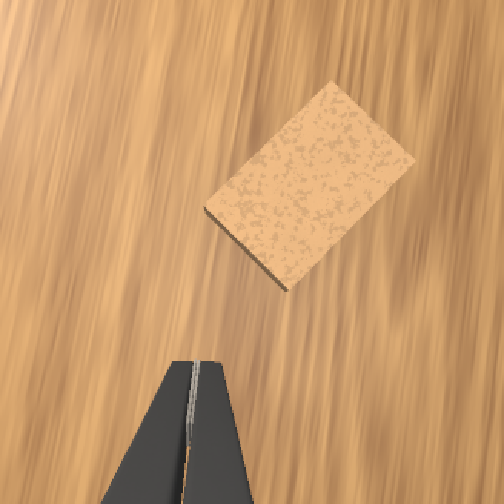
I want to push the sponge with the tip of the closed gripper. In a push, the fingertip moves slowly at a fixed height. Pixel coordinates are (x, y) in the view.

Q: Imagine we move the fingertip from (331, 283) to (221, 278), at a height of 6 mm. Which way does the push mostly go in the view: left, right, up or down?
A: left

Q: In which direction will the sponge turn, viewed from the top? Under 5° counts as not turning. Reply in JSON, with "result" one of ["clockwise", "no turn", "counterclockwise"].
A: {"result": "clockwise"}
